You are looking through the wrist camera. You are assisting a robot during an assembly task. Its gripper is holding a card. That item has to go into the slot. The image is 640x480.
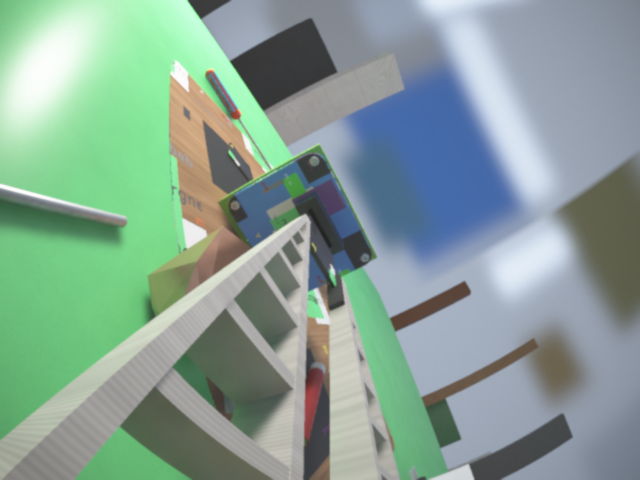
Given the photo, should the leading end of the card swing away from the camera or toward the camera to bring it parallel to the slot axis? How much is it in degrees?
0°

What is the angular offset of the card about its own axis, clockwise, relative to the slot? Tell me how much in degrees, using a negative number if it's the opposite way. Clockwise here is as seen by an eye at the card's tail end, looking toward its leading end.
0

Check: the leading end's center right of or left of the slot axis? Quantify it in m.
0.0001 m left

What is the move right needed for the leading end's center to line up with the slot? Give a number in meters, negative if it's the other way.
0.0001
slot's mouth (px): (320, 228)
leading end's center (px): (320, 237)
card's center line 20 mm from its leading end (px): (320, 252)
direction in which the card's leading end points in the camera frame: [0.00, -0.34, 0.94]
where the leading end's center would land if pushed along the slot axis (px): (320, 228)
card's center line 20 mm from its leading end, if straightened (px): (320, 252)
